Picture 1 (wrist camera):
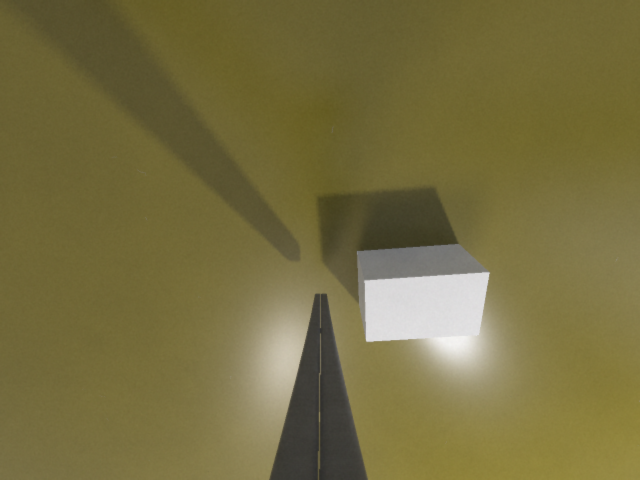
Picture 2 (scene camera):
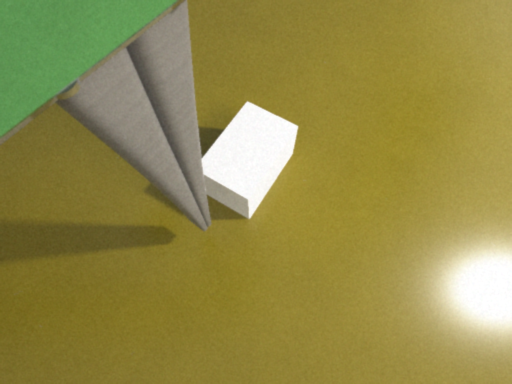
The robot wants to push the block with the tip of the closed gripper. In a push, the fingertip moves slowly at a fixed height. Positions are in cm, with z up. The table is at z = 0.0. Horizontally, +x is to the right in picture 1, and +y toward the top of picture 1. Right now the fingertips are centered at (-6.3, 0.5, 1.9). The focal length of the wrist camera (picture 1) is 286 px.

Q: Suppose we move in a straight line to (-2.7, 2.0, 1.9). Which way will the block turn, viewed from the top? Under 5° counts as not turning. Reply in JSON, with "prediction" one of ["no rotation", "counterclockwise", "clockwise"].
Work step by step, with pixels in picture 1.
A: The push goes from (320, 300) to (393, 275).
In picture 1, it goes mostly right.
The center of mass is at (414, 290). Projected to the push's height, it's at (416, 294).
The push's line passes above the center of mass.
Pushing right, above the center of mass, turns it clockwise.
Answer: {"prediction": "clockwise"}
